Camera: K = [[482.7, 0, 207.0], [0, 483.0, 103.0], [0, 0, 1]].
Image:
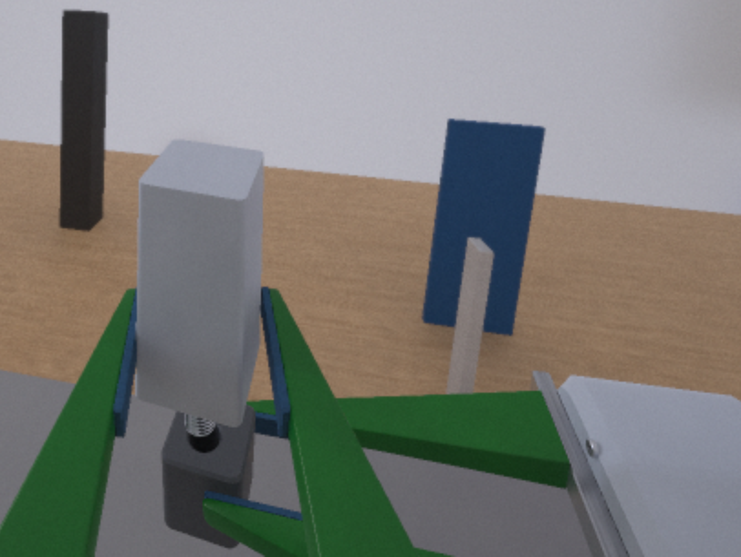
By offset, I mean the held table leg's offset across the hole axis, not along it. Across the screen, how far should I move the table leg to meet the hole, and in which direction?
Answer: 1.5 mm to the right

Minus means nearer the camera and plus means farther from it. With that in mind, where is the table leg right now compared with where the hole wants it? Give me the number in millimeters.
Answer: -10.7 mm
